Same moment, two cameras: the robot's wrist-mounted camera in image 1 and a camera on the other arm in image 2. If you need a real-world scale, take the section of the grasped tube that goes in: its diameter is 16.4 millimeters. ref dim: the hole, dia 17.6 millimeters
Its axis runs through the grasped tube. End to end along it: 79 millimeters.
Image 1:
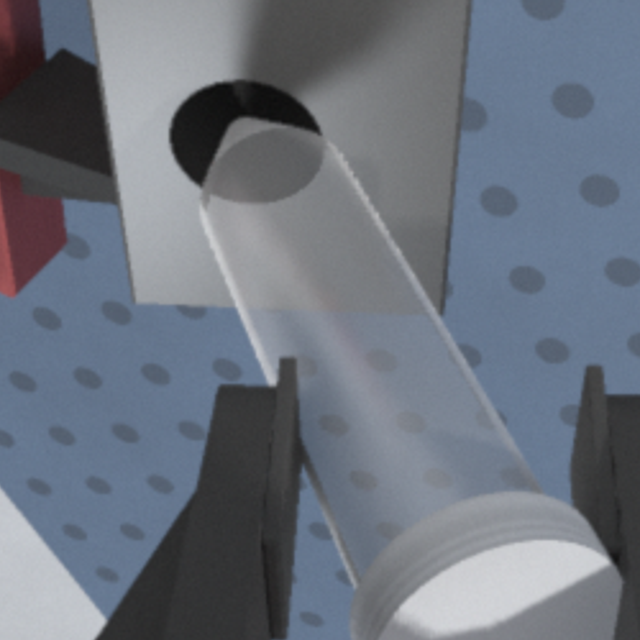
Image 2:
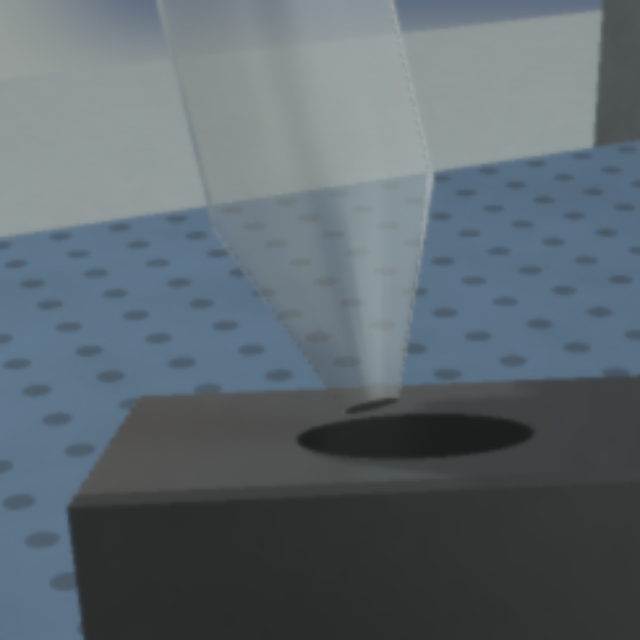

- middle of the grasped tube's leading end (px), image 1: (244, 135)
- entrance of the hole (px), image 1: (246, 144)
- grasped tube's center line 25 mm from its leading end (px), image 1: (303, 252)
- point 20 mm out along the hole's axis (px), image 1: (230, 267)
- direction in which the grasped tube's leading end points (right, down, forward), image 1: [-0.31, -0.63, 0.71]
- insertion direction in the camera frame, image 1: [0.02, -0.79, 0.61]
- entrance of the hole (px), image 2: (415, 434)
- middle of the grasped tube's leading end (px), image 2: (371, 405)
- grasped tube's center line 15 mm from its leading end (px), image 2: (322, 200)
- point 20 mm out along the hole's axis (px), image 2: (406, 140)
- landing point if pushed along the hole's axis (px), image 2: (372, 436)
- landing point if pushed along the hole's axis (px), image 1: (246, 122)

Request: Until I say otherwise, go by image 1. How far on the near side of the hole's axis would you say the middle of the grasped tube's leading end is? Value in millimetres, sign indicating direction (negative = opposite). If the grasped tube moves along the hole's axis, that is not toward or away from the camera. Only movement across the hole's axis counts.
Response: 3.1

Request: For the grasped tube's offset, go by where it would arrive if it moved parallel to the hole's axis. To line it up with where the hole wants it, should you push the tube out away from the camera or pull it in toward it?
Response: Push out

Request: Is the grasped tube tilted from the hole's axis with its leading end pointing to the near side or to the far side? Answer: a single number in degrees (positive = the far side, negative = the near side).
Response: 14

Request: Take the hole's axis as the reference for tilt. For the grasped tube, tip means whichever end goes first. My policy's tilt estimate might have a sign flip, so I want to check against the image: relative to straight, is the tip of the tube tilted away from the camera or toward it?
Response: The tip is tilted away from the camera.

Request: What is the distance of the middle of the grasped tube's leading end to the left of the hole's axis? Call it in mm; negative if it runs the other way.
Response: 0.4

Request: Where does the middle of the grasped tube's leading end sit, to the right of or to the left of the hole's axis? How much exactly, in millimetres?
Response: left, 0.4 mm
